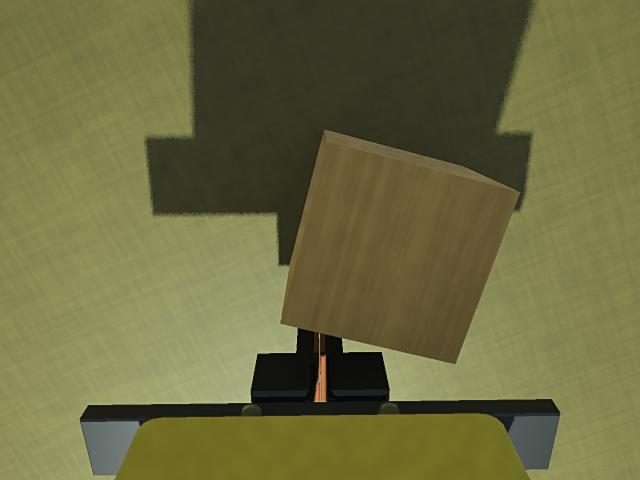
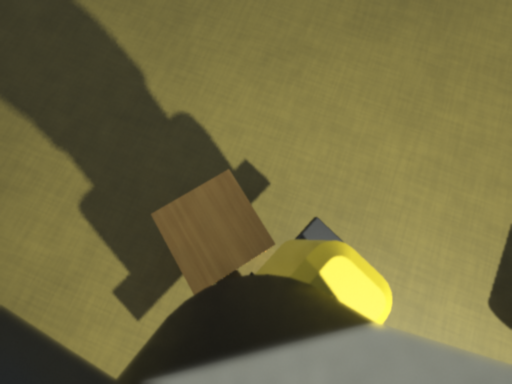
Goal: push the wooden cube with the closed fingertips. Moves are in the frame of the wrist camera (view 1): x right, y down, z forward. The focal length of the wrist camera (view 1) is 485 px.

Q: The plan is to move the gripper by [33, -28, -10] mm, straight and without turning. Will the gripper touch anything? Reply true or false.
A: true
